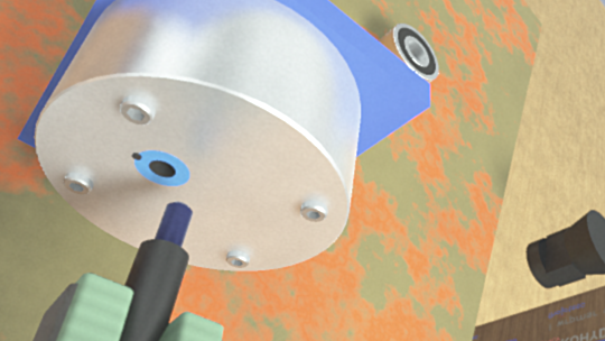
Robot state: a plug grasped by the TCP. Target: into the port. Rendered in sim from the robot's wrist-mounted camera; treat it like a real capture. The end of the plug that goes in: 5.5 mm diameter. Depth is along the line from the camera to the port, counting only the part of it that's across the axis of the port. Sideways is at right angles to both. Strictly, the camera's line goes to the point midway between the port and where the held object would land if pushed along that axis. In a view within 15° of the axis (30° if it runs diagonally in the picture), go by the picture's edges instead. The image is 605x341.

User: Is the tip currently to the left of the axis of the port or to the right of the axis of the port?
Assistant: Right
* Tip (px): (180, 207)
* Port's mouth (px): (162, 168)
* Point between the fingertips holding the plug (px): (139, 318)
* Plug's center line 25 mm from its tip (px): (141, 319)
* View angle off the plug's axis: 58°
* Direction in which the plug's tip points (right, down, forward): [0.10, -0.80, 0.59]
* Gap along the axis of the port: 0.8 cm
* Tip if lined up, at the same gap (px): (151, 197)
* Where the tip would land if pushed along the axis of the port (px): (190, 178)
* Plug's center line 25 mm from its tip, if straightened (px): (141, 319)
